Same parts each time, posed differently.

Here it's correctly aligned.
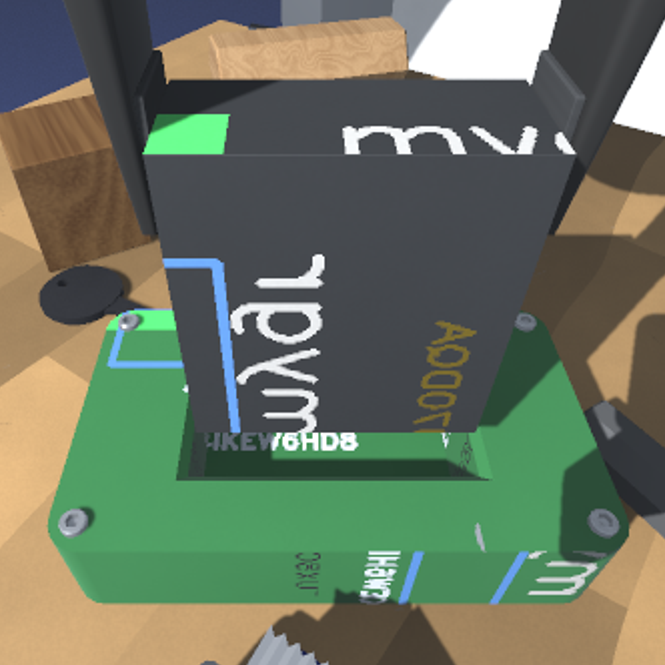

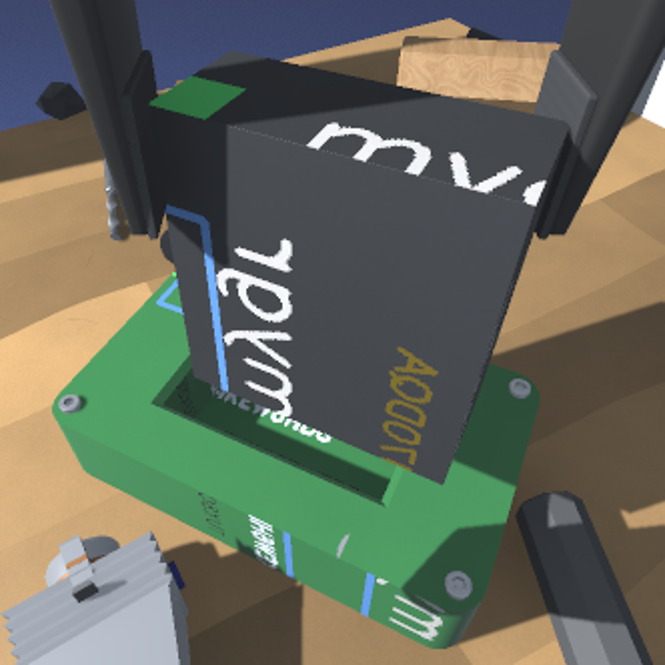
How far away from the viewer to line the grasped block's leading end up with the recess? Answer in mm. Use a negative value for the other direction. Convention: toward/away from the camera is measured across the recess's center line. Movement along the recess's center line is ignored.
+13.6

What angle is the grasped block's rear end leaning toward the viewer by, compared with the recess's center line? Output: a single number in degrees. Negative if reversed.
-2

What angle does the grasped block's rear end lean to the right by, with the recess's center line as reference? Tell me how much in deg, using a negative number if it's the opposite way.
+2

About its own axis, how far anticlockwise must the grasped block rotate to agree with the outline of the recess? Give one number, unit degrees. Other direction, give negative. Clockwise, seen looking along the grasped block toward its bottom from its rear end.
+1

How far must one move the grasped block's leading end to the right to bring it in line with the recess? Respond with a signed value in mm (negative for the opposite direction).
-10.0

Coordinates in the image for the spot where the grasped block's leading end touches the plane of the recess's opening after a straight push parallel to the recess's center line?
[331, 447]

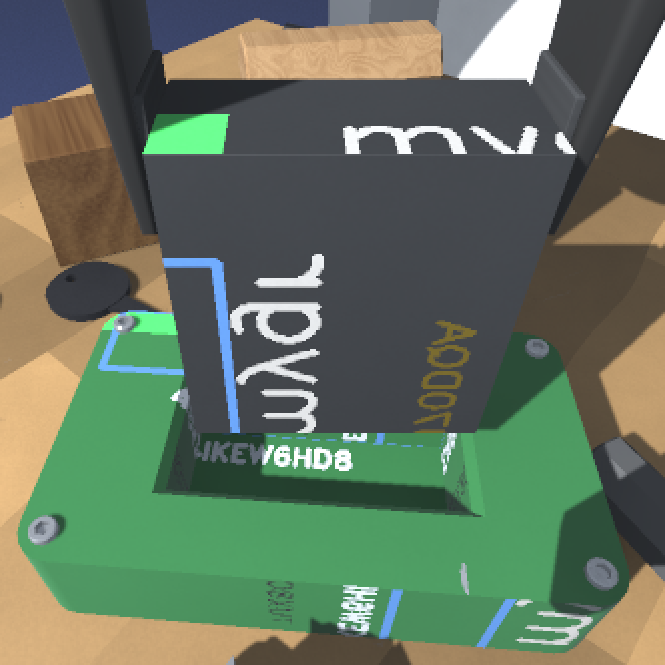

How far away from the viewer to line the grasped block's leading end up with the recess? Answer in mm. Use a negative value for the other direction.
-6.7

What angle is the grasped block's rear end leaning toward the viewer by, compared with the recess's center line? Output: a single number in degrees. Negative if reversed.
0

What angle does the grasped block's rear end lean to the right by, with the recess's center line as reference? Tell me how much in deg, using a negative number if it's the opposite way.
0

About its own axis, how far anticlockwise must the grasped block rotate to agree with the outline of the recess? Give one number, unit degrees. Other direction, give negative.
-5

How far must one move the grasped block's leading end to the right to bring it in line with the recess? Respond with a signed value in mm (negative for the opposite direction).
-2.1

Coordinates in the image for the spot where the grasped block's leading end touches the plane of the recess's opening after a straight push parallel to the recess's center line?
[331, 410]

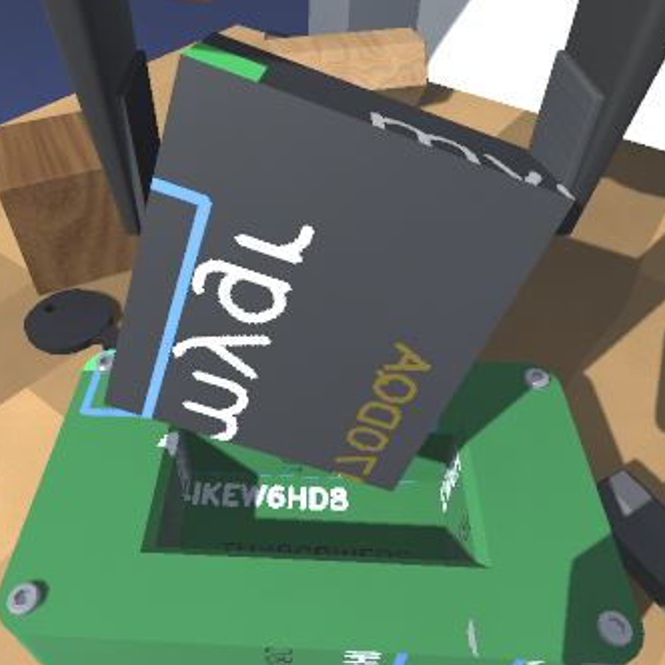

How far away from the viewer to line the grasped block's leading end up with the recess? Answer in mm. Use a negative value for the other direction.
-8.8

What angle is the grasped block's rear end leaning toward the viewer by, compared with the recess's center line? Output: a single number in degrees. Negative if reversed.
-11

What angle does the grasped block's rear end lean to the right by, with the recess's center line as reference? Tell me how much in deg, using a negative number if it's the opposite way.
+19

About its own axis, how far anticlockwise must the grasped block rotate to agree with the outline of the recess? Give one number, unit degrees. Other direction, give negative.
+4

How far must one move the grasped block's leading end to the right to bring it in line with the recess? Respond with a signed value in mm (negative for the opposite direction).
+11.2

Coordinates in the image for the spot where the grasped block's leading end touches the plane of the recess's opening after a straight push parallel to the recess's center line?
[261, 445]

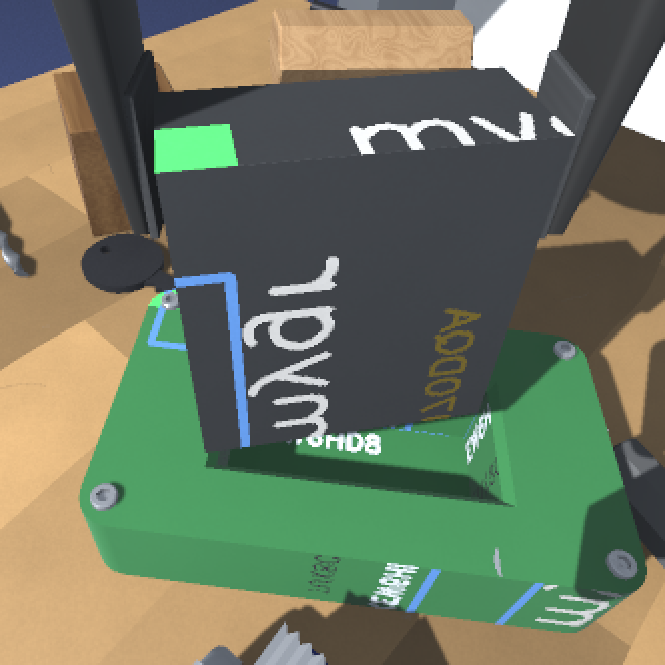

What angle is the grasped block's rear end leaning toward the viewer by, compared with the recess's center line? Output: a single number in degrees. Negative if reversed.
-2

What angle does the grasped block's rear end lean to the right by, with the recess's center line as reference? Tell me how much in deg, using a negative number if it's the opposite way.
-4

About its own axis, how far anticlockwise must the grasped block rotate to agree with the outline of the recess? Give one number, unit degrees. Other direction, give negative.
-16

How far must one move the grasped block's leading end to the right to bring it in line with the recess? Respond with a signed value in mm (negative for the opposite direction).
+7.9

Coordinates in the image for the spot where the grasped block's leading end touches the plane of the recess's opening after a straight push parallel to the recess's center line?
[327, 417]

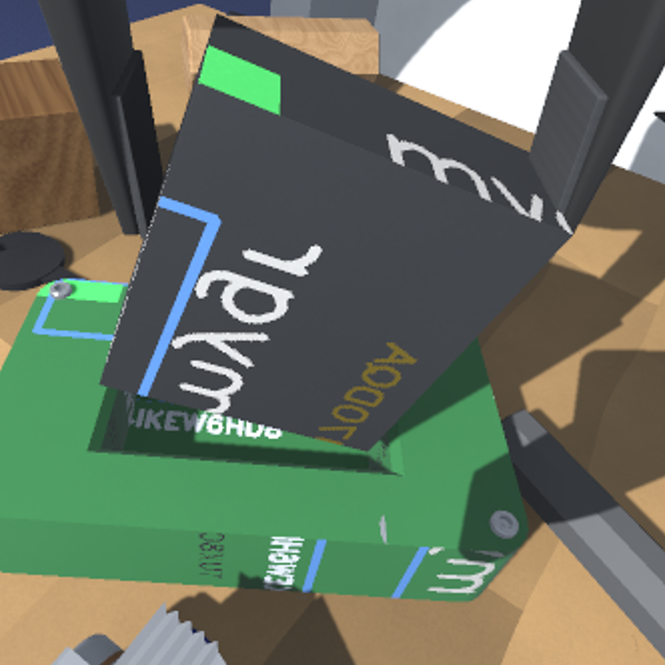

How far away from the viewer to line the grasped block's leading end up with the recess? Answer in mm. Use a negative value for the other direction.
+1.9

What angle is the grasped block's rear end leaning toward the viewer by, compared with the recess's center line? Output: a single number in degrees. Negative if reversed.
0

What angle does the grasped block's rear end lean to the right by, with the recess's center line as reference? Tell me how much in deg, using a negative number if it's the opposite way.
+17

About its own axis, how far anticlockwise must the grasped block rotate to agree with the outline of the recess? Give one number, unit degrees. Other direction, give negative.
-1

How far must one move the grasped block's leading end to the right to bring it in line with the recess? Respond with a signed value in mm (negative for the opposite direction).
+2.2

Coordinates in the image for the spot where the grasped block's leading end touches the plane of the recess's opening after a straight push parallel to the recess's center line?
[243, 406]

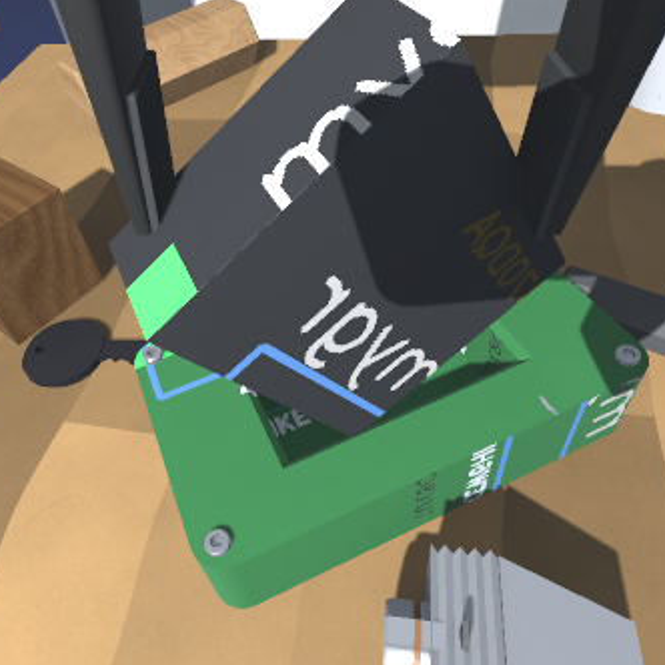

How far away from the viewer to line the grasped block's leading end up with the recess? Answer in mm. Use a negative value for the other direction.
+2.4

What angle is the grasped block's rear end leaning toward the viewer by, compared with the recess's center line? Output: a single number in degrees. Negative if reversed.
+19

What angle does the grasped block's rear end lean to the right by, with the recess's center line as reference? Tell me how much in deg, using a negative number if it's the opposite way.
-25

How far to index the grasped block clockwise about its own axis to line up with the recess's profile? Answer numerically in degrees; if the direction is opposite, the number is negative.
+1

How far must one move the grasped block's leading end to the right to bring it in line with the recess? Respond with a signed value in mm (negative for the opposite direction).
-10.0

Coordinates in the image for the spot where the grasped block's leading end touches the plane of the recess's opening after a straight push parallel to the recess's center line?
[420, 371]

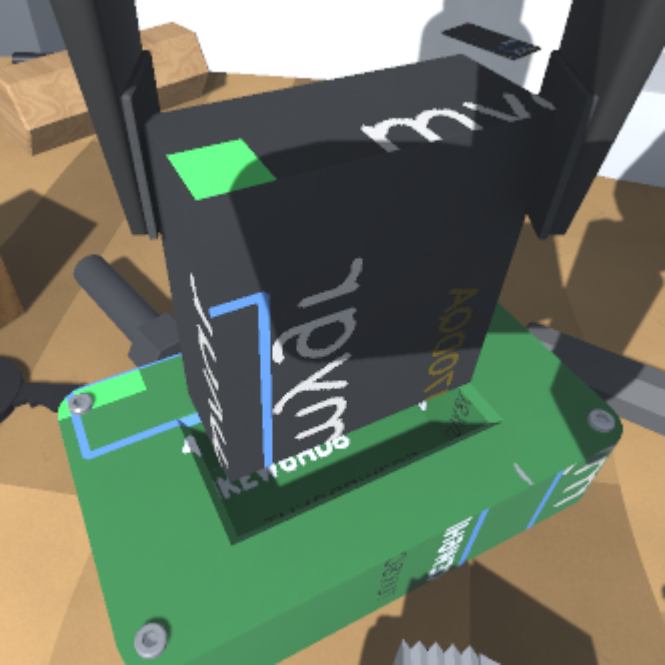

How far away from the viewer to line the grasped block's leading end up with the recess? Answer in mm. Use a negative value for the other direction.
-1.0

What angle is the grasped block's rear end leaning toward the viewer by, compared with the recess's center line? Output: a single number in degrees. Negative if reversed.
0

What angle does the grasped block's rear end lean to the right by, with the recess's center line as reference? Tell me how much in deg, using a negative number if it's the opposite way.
0

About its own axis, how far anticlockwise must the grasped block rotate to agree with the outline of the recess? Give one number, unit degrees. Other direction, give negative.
0

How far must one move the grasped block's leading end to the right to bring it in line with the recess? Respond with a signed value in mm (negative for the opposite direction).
+2.6

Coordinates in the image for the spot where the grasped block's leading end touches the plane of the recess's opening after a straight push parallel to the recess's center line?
[329, 414]
